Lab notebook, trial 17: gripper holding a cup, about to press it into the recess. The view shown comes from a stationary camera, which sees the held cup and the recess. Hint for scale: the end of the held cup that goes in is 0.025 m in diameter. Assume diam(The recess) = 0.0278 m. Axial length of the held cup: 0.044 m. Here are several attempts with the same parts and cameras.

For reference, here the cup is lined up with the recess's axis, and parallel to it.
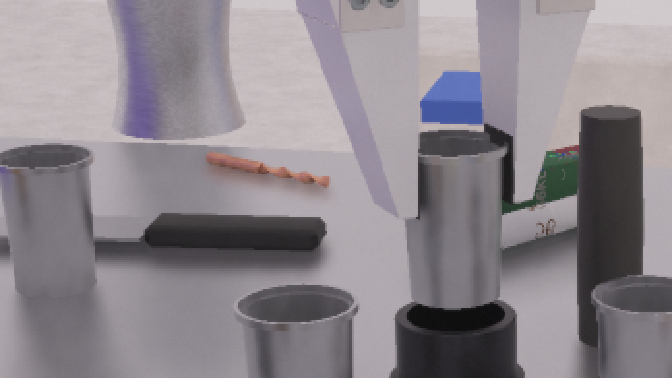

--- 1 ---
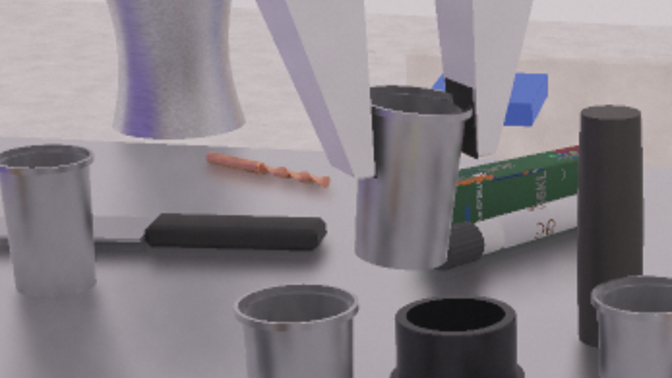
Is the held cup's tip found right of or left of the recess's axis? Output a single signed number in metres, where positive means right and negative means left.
-0.015
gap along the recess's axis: 0.020 m

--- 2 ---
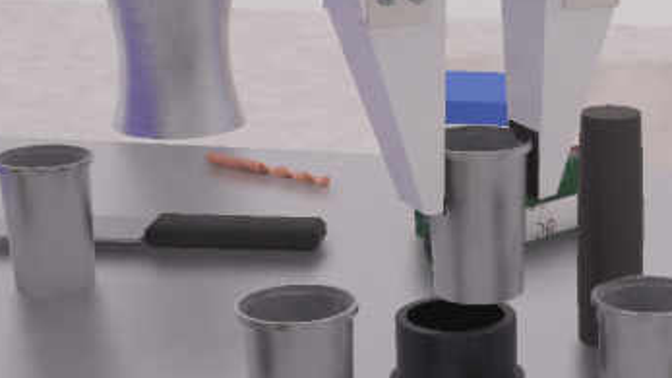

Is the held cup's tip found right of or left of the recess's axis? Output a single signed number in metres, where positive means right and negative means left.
0.007

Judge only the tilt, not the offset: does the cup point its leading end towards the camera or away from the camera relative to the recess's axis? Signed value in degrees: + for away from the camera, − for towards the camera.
0
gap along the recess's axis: 0.007 m

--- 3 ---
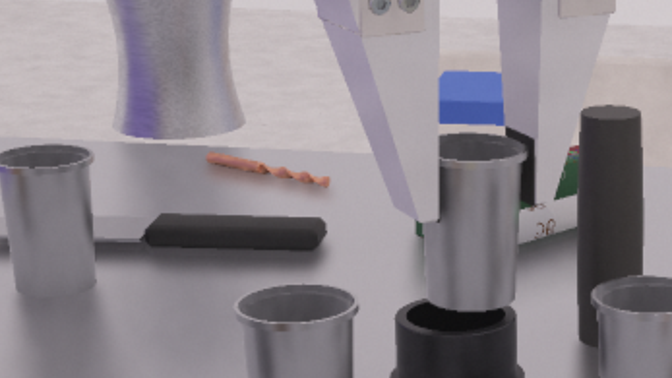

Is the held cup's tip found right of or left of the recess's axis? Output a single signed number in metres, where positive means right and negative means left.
0.004

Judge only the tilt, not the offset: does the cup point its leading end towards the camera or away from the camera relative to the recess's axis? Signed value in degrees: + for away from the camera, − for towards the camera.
1
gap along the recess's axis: 0.004 m

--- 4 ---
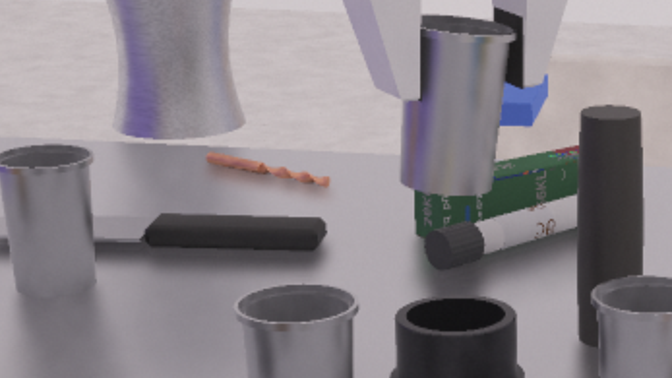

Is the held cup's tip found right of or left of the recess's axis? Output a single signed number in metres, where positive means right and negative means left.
-0.002

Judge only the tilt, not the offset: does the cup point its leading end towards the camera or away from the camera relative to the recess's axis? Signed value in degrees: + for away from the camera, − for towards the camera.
-2
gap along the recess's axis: 0.039 m

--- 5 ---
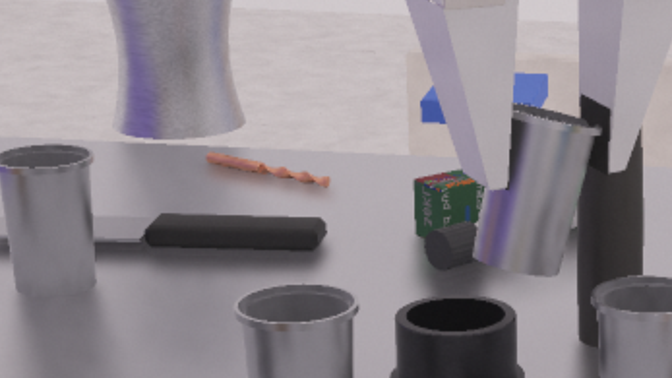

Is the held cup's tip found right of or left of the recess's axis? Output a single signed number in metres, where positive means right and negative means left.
0.017

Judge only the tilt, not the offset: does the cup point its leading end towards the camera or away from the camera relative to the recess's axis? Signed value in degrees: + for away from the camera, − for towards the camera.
-8
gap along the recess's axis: 0.012 m

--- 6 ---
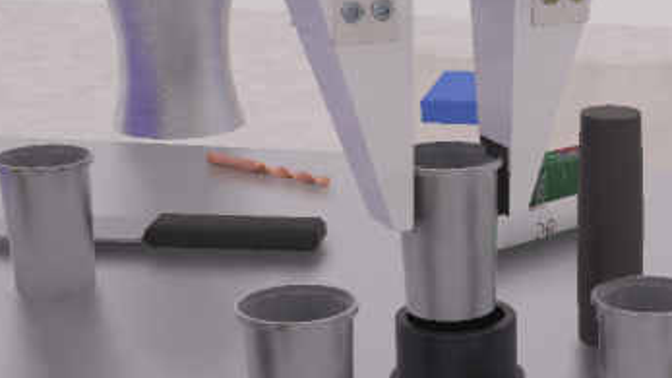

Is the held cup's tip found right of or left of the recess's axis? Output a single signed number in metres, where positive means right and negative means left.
-0.001

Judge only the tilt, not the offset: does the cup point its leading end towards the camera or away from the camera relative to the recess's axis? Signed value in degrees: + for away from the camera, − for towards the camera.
0
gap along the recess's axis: 0.003 m

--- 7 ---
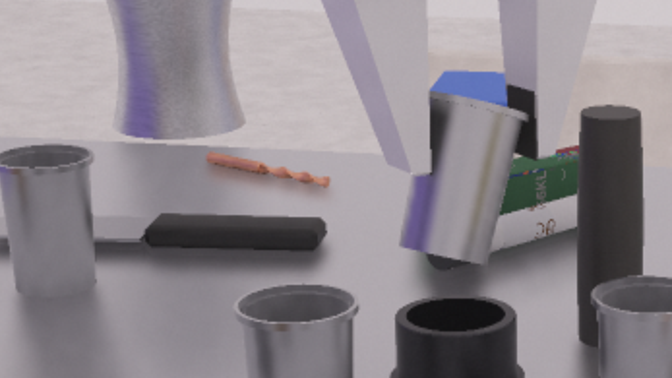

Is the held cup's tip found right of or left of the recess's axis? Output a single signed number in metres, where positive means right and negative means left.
-0.003

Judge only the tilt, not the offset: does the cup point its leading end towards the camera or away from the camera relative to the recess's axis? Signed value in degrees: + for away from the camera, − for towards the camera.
-17
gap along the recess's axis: 0.016 m
